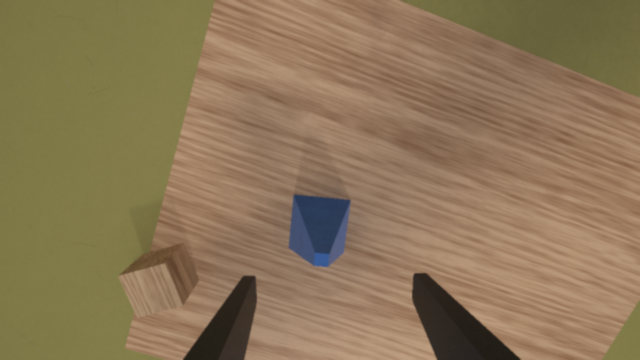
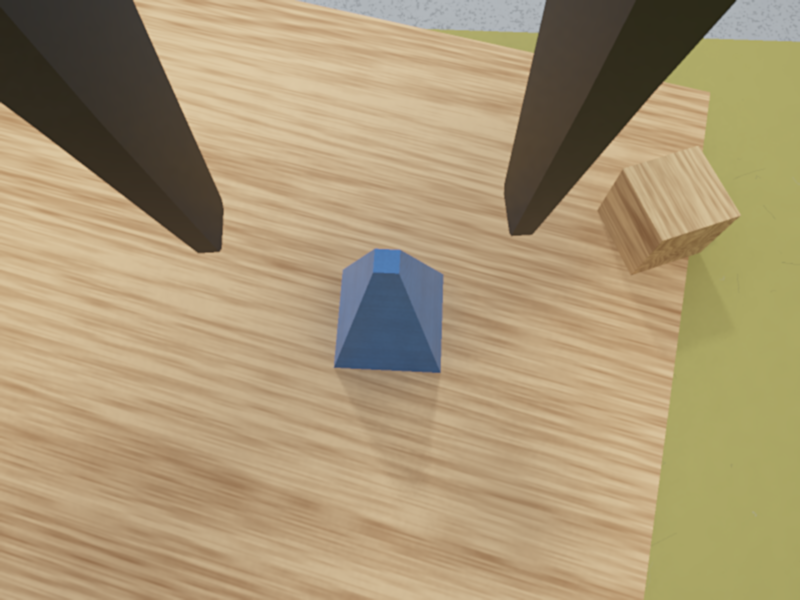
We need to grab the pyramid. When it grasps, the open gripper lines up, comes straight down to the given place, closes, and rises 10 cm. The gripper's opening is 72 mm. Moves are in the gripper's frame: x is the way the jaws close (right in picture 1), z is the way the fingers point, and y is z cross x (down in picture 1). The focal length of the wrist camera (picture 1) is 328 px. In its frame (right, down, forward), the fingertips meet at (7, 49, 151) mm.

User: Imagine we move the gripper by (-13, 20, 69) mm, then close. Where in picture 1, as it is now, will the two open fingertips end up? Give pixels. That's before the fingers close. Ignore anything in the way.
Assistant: (255, 259) and (361, 257)

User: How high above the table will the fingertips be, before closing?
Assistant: 36 mm

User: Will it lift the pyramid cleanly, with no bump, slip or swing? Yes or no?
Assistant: Yes

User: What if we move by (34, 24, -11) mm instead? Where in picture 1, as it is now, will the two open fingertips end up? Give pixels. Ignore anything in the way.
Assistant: (331, 348) and (491, 345)

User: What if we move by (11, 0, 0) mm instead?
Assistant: (281, 287) and (437, 285)

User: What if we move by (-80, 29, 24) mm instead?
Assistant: (118, 314) and (251, 311)

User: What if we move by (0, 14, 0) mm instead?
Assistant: (257, 315) and (410, 312)

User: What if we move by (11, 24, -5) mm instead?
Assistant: (281, 340) and (436, 337)

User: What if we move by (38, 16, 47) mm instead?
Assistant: (333, 269) and (450, 267)

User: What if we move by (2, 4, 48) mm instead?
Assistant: (273, 251) and (391, 249)
